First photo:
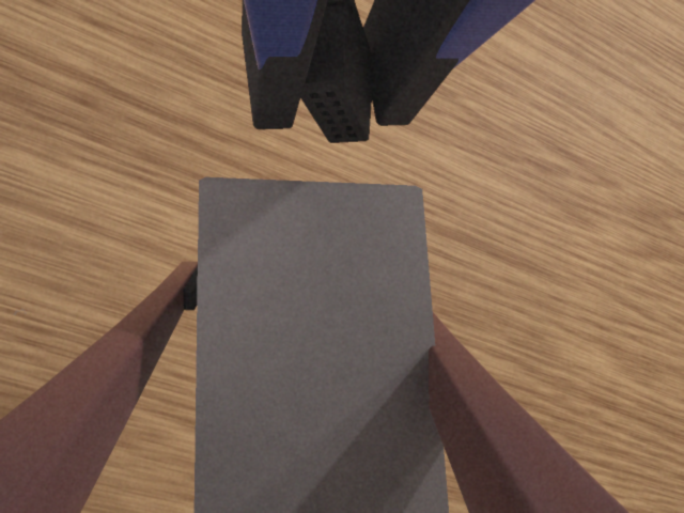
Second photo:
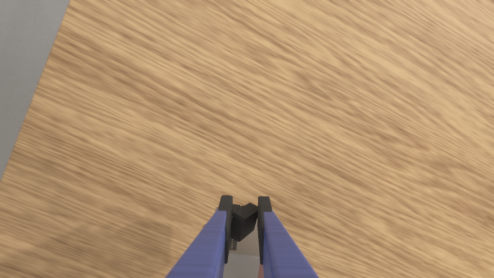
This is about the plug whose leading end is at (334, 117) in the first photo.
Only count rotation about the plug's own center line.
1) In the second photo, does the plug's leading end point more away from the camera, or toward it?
Away
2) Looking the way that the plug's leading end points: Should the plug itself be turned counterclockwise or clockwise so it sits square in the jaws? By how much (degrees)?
29° counterclockwise
